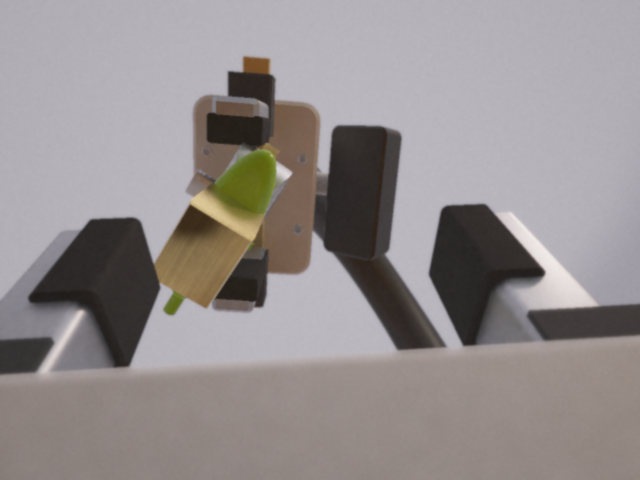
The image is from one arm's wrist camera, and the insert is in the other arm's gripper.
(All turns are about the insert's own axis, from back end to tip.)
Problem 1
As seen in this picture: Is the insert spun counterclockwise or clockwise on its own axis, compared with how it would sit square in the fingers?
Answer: clockwise
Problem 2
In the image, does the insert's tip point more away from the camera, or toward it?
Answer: toward
